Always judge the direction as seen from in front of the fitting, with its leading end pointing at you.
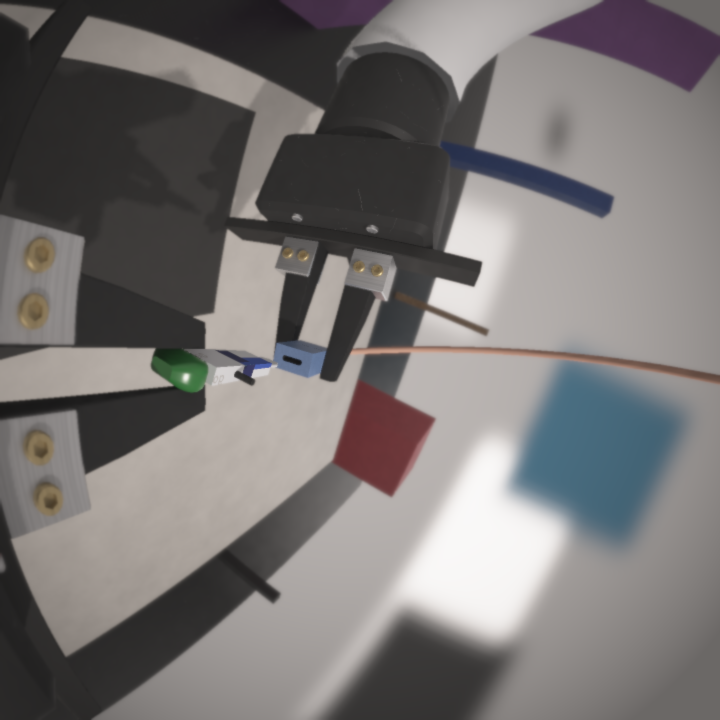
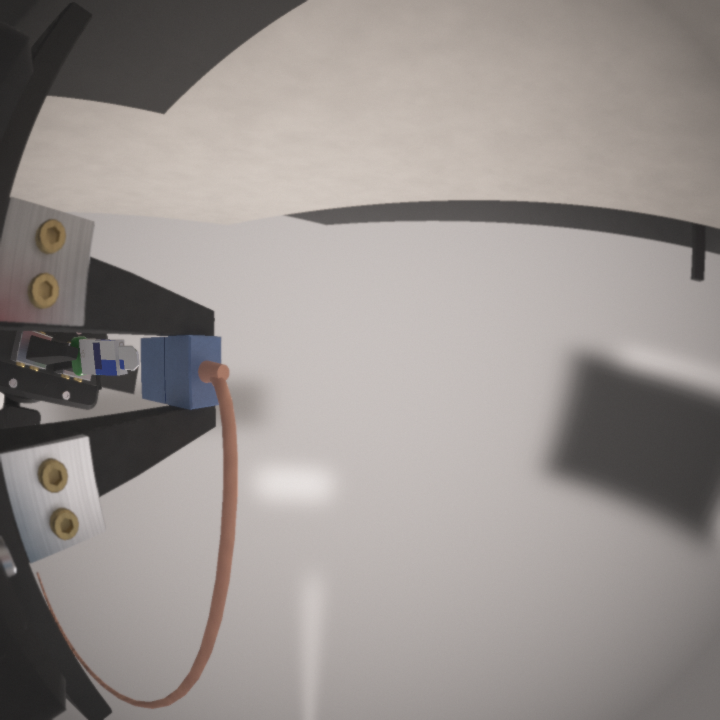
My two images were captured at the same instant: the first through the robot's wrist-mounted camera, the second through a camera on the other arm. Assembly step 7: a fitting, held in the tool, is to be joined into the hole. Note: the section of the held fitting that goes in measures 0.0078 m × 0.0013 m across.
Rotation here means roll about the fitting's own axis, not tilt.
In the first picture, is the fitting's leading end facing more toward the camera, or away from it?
Away
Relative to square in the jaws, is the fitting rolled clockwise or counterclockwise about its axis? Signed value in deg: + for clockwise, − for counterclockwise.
-20.7
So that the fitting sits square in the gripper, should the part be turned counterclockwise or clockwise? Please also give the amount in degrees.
Clockwise, 20.7°
